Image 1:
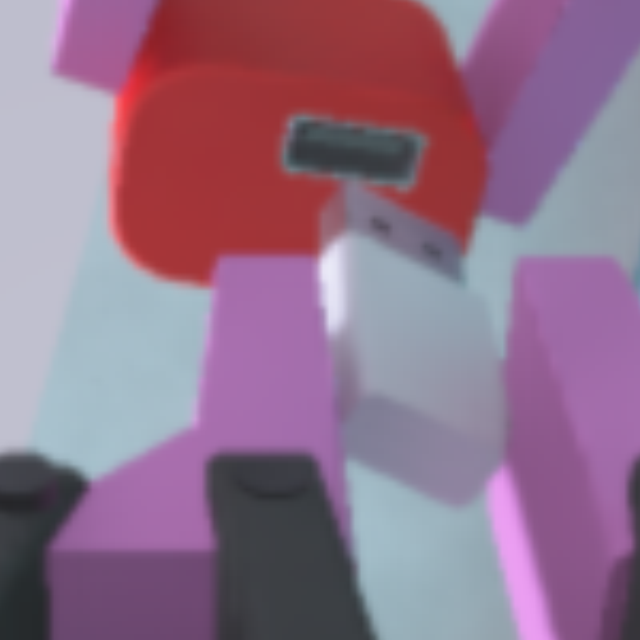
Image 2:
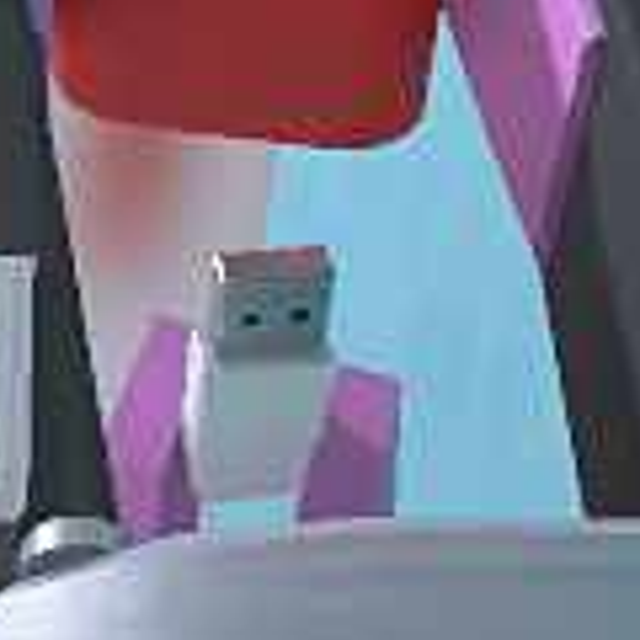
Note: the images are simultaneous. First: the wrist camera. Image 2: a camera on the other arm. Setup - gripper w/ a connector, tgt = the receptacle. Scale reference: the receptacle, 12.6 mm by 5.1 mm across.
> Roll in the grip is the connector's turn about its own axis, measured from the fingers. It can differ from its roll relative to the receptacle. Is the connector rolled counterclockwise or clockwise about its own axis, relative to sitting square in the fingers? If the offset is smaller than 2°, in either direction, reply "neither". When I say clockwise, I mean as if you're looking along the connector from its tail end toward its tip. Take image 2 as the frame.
Clockwise
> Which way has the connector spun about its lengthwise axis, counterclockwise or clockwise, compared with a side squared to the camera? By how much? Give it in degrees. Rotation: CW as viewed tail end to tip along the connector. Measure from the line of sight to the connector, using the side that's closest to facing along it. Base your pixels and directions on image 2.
Clockwise, 21°
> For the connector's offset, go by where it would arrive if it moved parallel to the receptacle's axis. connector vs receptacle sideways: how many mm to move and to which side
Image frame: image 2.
1.4 mm, left
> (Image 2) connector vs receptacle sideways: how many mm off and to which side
1.4 mm, right
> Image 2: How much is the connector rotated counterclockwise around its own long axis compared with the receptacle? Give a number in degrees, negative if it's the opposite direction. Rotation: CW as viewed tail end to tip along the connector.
-19
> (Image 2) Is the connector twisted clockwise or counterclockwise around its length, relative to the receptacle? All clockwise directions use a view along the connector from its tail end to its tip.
Clockwise
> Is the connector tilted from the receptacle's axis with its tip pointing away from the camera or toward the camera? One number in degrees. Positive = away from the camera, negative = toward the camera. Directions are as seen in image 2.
-2
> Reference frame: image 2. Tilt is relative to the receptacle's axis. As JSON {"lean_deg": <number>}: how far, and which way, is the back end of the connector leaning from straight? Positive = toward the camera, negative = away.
{"lean_deg": -2}
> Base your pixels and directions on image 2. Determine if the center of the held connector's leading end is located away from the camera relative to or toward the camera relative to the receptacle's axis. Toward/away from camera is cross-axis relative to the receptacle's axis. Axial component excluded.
Toward
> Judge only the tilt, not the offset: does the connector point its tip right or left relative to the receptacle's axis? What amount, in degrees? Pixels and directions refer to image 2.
Right, 1°
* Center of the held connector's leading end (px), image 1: (388, 226)
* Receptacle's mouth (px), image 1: (352, 151)
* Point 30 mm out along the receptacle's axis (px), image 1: (380, 300)
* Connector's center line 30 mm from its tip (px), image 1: (413, 417)
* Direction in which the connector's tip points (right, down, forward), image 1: [0.05, -0.58, 0.81]
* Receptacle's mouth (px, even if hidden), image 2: (277, 106)
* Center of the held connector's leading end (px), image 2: (275, 263)
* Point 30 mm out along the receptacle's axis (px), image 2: (254, 328)
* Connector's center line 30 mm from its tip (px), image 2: (247, 451)
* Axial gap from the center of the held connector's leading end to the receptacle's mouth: 18.9 mm
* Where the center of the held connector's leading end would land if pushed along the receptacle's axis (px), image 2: (291, 118)
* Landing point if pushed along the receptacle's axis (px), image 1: (370, 139)
